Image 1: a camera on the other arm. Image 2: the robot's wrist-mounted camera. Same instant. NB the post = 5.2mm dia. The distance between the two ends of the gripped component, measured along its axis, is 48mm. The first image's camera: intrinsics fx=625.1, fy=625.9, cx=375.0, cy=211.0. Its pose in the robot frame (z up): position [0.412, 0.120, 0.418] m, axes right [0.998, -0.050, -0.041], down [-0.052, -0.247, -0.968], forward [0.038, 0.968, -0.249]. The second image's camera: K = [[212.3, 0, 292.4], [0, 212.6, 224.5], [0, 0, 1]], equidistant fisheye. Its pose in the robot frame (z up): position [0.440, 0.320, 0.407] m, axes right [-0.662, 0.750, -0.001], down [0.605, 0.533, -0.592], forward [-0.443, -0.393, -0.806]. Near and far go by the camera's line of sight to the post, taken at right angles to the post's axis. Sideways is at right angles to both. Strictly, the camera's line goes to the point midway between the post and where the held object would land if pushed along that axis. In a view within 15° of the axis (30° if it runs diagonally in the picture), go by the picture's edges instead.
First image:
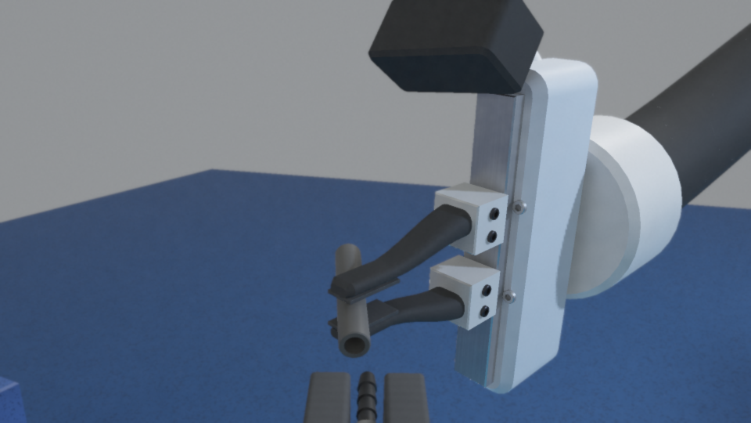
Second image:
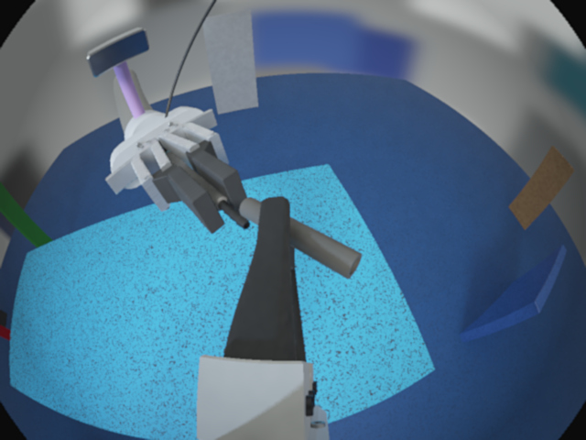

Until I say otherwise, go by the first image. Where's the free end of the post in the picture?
(367, 377)
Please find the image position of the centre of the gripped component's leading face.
(354, 345)
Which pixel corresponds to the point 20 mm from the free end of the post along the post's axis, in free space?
(367, 336)
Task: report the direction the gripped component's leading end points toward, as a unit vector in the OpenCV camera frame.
[0.08, 0.43, -0.90]
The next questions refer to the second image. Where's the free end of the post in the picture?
(246, 225)
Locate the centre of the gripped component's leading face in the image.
(247, 206)
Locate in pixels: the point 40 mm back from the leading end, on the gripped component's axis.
(331, 253)
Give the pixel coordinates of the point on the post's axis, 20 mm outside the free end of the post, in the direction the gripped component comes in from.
(277, 251)
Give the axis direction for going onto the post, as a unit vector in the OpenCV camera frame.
[-0.71, -0.50, 0.50]
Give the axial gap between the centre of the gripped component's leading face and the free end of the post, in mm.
0.6 mm
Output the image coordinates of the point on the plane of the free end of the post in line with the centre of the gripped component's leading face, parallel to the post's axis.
(246, 206)
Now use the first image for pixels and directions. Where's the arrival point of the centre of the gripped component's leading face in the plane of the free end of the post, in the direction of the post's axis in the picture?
(354, 347)
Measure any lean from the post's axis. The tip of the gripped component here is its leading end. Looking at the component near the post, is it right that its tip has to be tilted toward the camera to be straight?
Yes
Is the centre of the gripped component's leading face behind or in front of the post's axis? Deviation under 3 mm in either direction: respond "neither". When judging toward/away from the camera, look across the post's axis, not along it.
in front
